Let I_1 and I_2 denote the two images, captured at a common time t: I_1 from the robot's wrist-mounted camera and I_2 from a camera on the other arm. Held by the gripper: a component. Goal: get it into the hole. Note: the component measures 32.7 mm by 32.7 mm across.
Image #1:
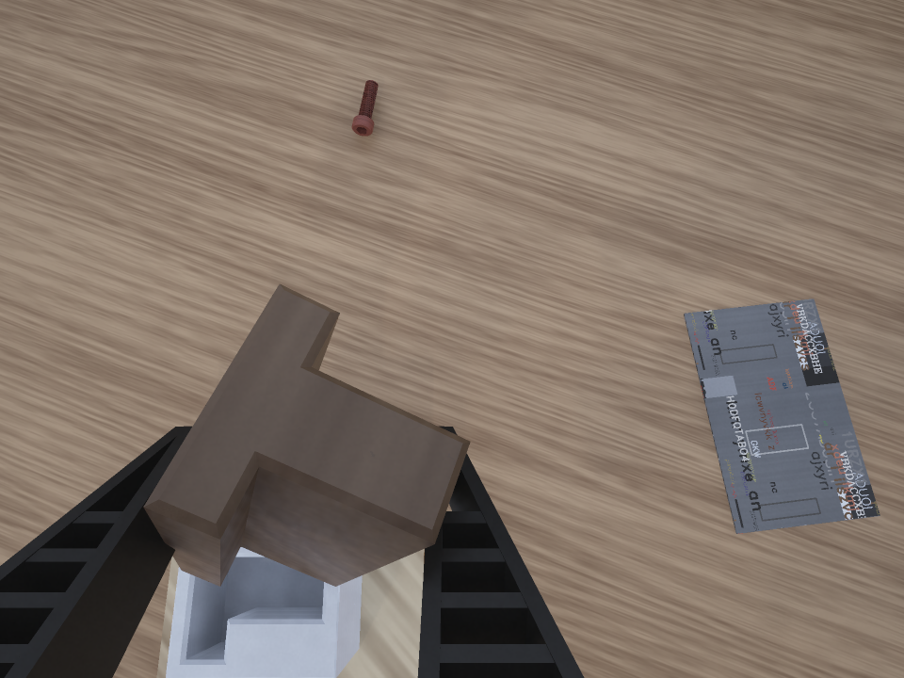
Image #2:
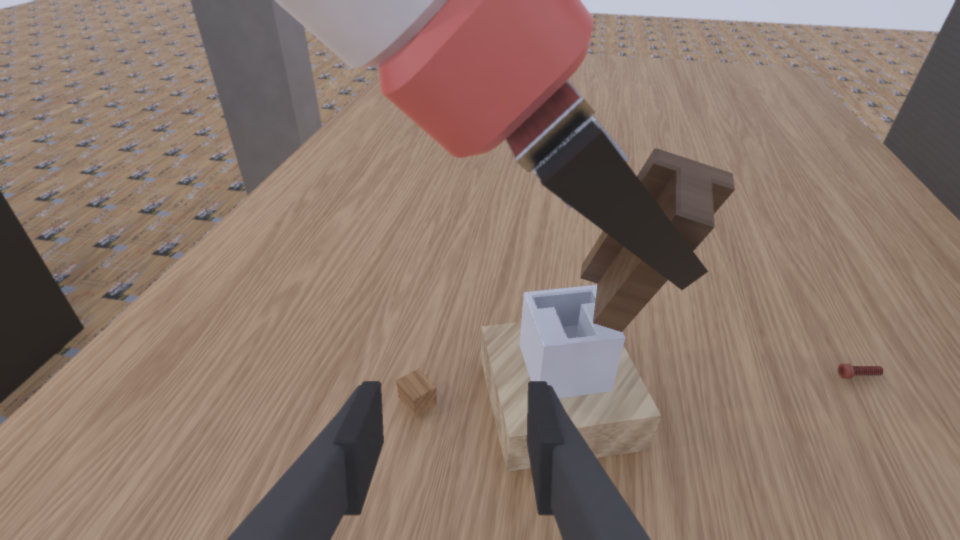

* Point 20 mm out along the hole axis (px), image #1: (230, 596)
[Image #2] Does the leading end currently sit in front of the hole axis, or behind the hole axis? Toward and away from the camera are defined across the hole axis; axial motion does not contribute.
In front
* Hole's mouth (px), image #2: (572, 313)
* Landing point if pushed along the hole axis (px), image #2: (604, 322)
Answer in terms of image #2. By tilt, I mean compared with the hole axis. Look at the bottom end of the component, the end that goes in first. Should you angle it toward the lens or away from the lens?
toward
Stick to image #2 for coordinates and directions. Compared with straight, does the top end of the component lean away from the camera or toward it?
toward
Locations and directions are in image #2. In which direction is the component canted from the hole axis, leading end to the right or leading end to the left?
Left
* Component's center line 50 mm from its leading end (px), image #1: (310, 486)
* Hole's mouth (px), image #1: (257, 587)
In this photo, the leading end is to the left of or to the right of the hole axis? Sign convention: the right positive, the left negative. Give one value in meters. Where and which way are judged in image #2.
0.0167
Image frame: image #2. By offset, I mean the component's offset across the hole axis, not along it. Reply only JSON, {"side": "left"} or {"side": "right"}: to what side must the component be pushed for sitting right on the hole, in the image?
{"side": "left"}
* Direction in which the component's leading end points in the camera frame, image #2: [-0.20, 0.56, 0.80]
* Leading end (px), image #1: (284, 529)
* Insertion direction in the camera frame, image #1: [0.00, 0.29, 0.96]
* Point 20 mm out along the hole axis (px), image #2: (577, 283)
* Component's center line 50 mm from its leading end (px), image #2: (656, 238)
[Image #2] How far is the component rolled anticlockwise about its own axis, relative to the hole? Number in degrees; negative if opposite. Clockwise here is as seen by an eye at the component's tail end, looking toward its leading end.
-21
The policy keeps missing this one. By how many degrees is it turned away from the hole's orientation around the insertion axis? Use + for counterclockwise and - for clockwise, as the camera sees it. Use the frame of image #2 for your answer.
-21°
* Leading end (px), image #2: (609, 301)
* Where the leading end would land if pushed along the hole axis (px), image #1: (298, 529)
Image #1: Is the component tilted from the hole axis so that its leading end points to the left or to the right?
Left
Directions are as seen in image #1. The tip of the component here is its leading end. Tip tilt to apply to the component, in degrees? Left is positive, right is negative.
-19°
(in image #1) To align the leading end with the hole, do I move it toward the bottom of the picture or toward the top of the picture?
Down
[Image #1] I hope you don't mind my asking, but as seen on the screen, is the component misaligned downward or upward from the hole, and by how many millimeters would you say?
Upward, 14.0 mm
